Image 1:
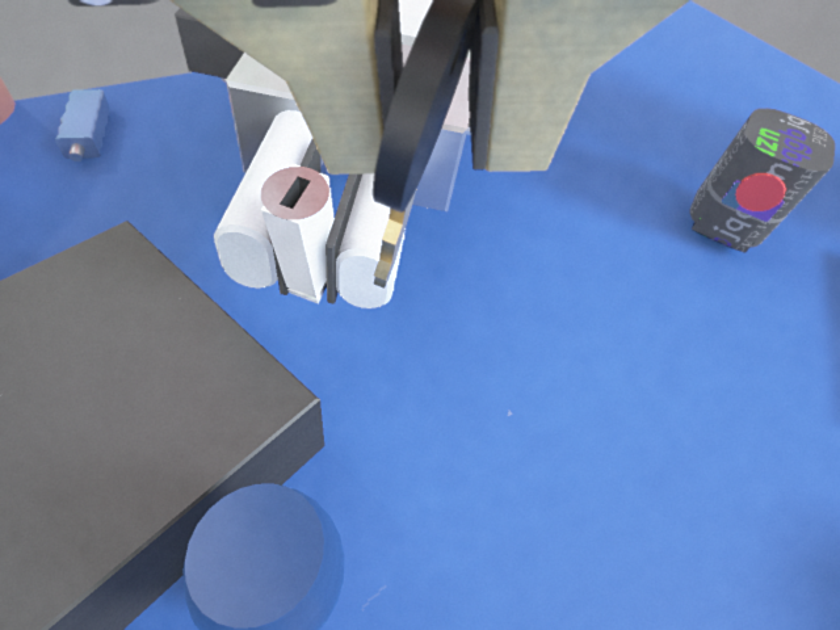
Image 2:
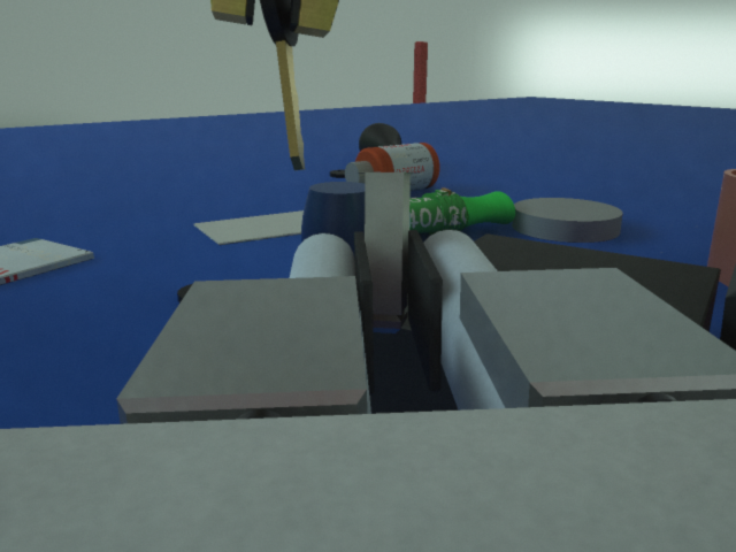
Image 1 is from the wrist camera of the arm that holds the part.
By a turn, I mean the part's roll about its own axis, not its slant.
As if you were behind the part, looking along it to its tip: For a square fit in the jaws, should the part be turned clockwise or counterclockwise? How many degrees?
counterclockwise, 19°

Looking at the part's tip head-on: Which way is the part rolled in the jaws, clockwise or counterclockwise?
counterclockwise

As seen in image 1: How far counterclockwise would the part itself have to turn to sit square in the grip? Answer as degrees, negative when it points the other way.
19
